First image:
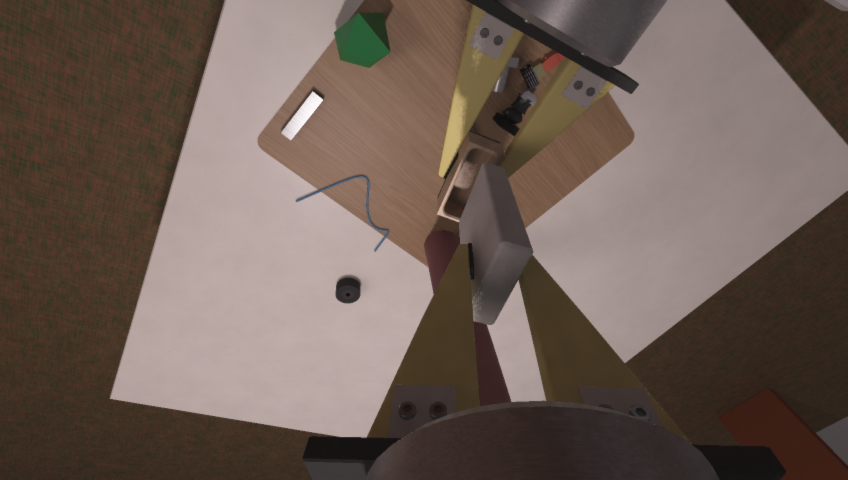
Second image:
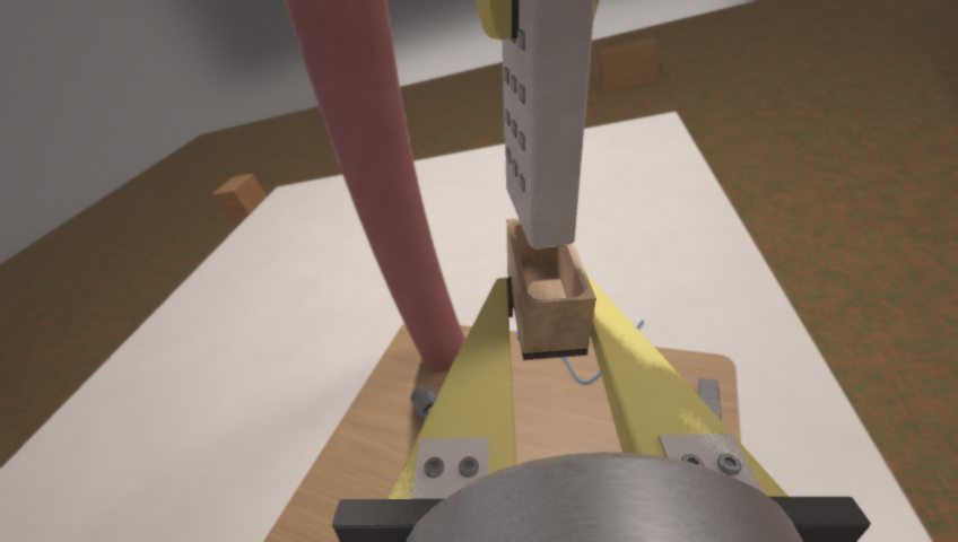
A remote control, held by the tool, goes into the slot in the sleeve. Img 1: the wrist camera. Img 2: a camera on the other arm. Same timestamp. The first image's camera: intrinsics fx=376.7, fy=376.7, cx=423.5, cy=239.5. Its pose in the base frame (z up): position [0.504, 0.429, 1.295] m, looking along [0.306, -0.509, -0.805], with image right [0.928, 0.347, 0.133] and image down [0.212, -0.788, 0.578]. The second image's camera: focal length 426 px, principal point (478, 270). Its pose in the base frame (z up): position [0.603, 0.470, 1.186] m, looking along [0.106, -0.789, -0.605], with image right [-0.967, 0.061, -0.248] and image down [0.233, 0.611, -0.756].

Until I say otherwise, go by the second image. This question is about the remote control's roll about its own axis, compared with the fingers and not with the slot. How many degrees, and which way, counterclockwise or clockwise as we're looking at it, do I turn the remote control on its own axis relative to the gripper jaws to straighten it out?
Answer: 20 degrees counterclockwise

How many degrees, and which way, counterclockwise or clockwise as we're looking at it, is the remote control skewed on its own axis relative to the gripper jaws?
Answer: 20 degrees clockwise

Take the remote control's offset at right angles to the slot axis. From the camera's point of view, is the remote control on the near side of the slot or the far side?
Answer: The near side.

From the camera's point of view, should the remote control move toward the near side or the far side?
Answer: Toward the far side.

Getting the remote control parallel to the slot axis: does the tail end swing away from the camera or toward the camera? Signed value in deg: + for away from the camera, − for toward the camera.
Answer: -1

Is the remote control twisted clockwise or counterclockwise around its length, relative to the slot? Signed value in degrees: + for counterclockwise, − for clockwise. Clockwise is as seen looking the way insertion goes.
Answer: 4

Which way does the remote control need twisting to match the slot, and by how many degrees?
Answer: Clockwise, 4°
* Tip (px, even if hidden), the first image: (480, 196)
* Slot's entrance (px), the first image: (469, 186)
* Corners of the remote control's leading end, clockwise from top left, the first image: (484, 163), (503, 168), (477, 227), (460, 222)
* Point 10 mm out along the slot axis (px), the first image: (470, 193)
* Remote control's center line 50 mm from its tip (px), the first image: (489, 245)
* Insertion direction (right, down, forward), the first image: [0.05, -0.52, 0.85]
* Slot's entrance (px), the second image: (545, 253)
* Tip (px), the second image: (536, 214)
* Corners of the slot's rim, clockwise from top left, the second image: (512, 221), (557, 218), (586, 293), (530, 298)
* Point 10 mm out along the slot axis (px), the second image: (546, 230)
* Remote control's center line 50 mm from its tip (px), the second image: (540, 44)
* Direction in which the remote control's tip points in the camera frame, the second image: [0.07, 0.80, 0.60]
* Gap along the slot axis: 18.8 mm
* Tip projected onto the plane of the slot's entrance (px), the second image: (535, 260)
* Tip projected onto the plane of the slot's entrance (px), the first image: (478, 184)
